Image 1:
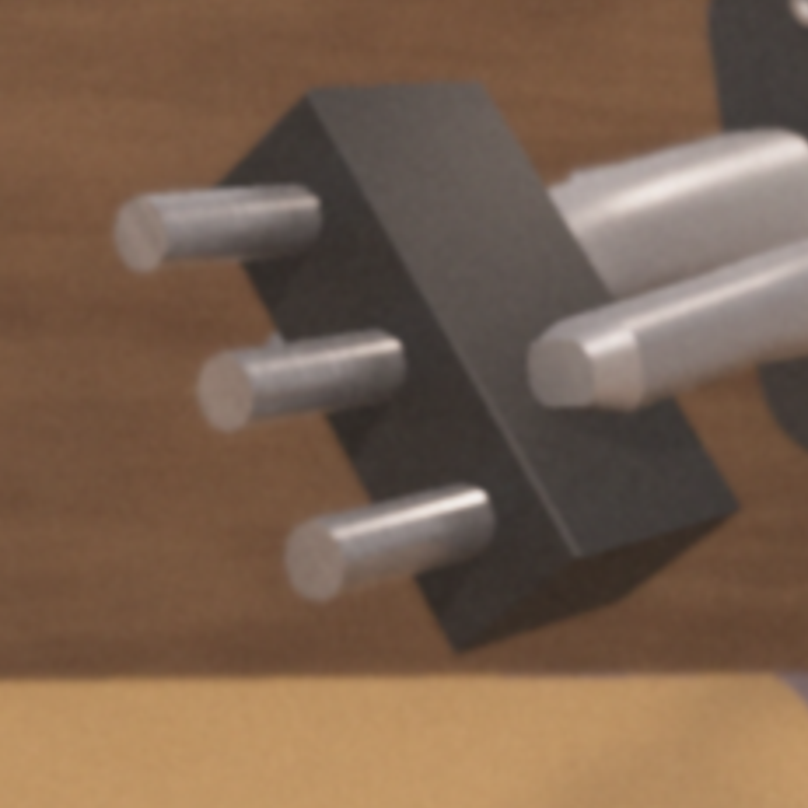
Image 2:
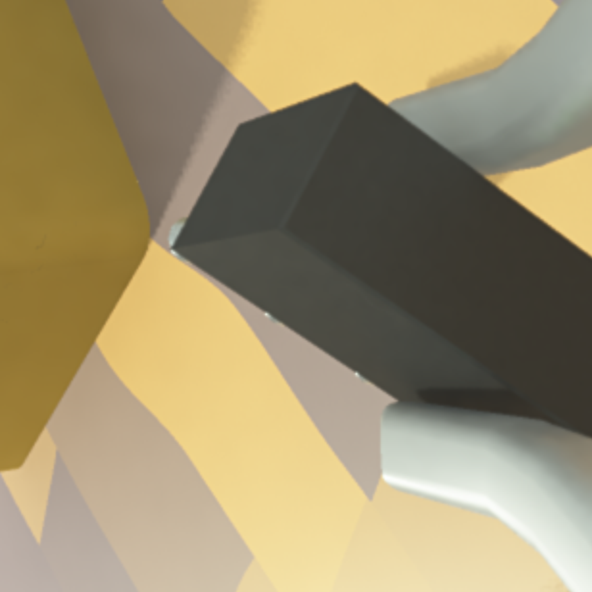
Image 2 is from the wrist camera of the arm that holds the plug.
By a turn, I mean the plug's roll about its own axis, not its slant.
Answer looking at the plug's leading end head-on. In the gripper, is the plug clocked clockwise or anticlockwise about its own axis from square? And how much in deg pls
Anticlockwise, 32 degrees
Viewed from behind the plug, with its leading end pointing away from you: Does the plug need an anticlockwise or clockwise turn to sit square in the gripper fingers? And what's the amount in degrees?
Anticlockwise, 32 degrees
